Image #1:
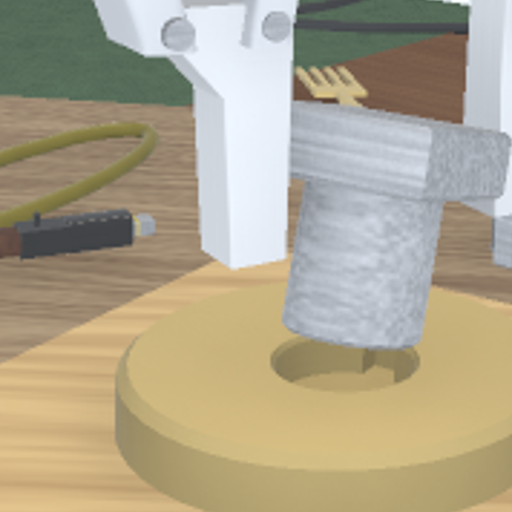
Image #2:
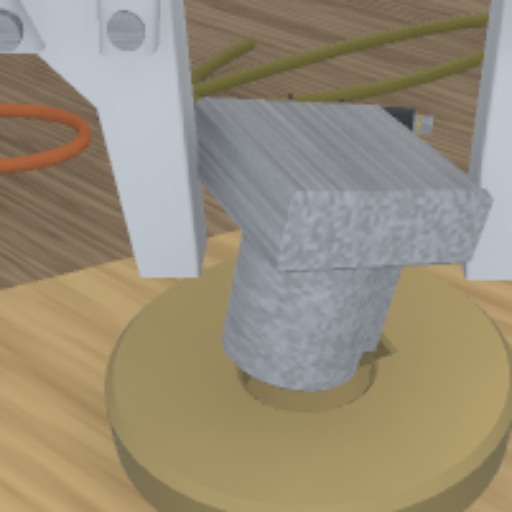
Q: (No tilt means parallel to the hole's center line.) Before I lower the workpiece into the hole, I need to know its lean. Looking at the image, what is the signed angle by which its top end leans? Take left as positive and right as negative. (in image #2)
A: -13.2°
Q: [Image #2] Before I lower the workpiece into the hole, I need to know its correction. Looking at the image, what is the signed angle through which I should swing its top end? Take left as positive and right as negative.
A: 13.2°
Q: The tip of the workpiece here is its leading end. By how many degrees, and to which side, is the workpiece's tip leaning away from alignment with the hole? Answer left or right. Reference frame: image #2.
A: 13.2 degrees, left
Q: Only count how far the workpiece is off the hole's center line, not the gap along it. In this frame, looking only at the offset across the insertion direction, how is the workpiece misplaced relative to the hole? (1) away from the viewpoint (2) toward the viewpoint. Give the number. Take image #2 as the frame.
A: 2
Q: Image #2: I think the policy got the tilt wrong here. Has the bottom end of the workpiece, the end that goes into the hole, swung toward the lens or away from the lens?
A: toward
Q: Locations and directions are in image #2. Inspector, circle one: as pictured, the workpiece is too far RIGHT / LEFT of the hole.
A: Left
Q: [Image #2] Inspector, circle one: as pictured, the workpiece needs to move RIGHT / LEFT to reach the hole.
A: Right
